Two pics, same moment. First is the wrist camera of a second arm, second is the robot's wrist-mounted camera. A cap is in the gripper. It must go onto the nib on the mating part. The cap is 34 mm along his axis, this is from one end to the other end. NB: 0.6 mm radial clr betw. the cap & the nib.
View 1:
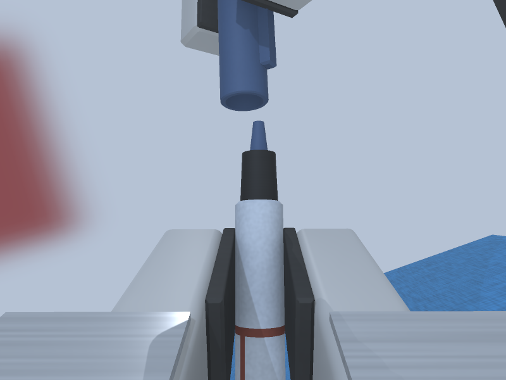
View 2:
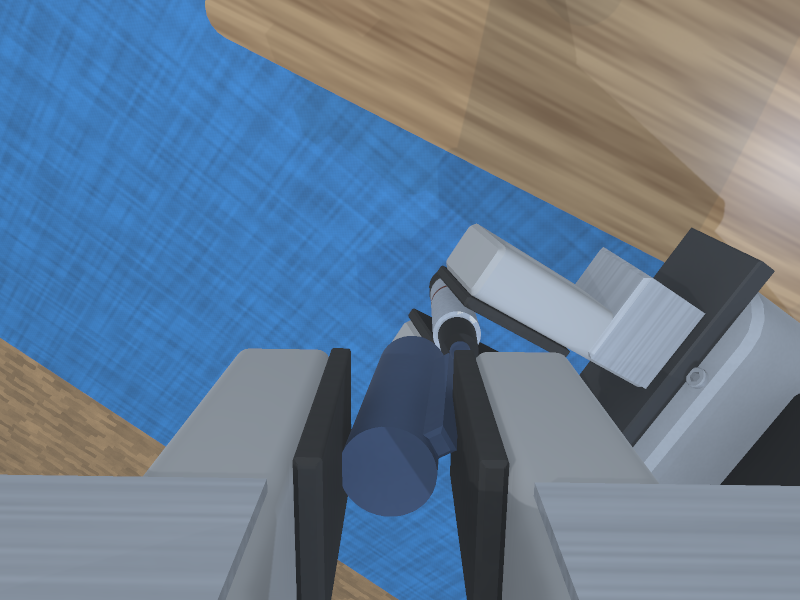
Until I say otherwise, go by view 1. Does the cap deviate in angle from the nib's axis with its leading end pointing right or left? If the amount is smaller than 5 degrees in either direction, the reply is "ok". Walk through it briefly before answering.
Leading end at (244, 102)
20 mm back along its center line: (241, 22)
If it were straight, that would be at (244, 19)
The difference has a component of 3.2 px left
At about 4.26 px/mm, that's 3.2 / 4.26 = 0.8 mm
Its rear end leans asin(0.8 / 20) = 2° that way, so its leading end points right
Answer: ok
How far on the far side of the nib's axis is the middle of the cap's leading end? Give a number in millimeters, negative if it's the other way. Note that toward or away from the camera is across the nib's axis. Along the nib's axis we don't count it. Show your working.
View 1: leading end at (244, 102), nib at (258, 122)
View 2: leading end at (412, 367), nib at (462, 363)
Let g be the gap along the axis, d the offset away from view 1's camera, and s the offset to the right in view 1
s ≈ -3.0 mm
In view 1 it looks 4.5 mm out along the axis: 0.95 g - 0.3 d - 0.01 s = 4.5
In view 2 it looks -7.9 mm across the axis (right is positive): -0.73 d + 0.68 s = -7.9
Solving: g = 7.2 mm, d = 8.0 mm
Answer: 8.0
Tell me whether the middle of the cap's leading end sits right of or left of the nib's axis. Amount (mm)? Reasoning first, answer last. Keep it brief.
Leading end at (244, 102), nib at (258, 122)
Gap along the axis ≈ 7.2 mm
Pushed straight on, it lands at (244, 133)
Its miss has a component of 14.1 px left
Scale that way ≈ 4.67 px/mm
Offset = 14.1 / 4.67 = 3.0 mm
Answer: left, 3.0 mm
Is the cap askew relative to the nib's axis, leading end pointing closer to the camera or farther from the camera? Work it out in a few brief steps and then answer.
Leading end at (244, 102)
20 mm back along its center line: (241, 22)
If it were straight, that would be at (244, 19)
The difference has a component of 2.8 px farther from the camera
At about 2.33 px/mm, that's 2.8 / 2.33 = 1.2 mm
Its rear end leans asin(1.2 / 20) = 3° that way, so its leading end points closer to the camera
Answer: closer
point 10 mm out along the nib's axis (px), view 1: (258, 75)
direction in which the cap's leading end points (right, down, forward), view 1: [0.04, 0.98, -0.20]
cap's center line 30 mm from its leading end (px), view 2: (391, 454)
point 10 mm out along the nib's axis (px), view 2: (466, 384)
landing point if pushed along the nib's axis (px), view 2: (413, 353)
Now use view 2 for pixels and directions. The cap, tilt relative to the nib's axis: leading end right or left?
right
